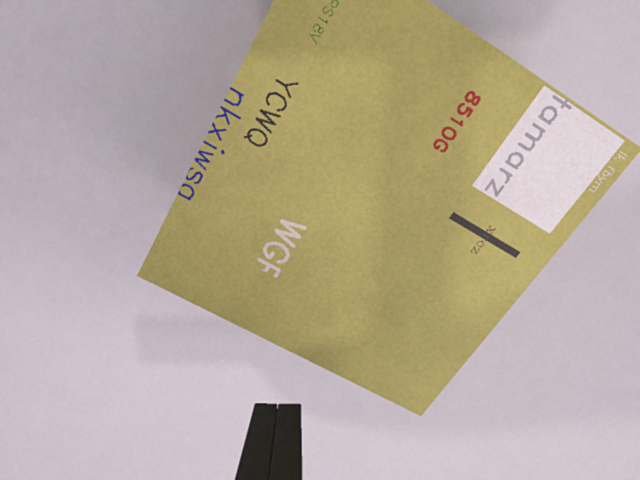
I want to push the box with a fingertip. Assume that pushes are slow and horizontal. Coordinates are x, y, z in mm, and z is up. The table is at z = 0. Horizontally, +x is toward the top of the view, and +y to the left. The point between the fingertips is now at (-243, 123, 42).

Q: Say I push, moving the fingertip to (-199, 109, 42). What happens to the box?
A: It slides along with almost no turn.
